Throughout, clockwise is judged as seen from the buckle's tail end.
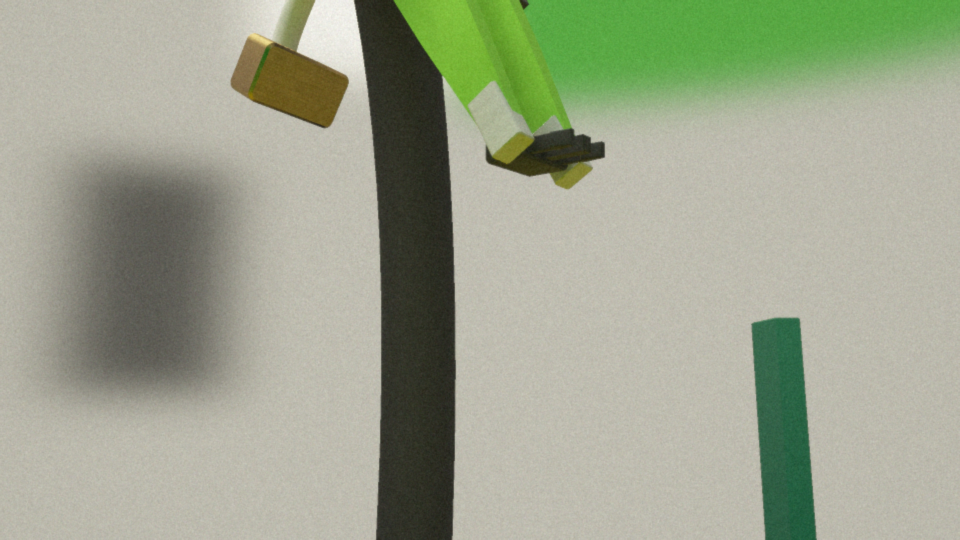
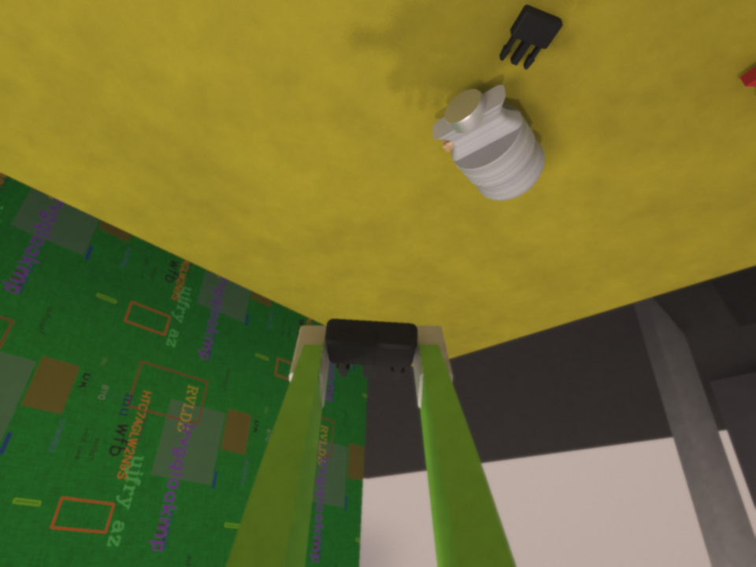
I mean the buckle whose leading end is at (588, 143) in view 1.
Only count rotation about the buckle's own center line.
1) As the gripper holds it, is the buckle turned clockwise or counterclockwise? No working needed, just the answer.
Clockwise
